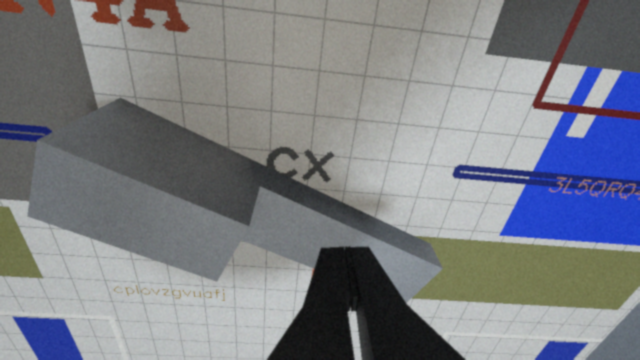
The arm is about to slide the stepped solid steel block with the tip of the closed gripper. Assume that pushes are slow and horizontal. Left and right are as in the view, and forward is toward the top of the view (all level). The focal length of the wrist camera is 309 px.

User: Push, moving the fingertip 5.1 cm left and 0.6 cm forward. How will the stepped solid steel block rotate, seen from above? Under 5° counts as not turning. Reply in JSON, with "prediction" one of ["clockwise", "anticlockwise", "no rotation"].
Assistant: {"prediction": "no rotation"}

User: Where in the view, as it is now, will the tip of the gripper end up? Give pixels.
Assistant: [189, 243]

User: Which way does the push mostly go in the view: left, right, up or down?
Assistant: left
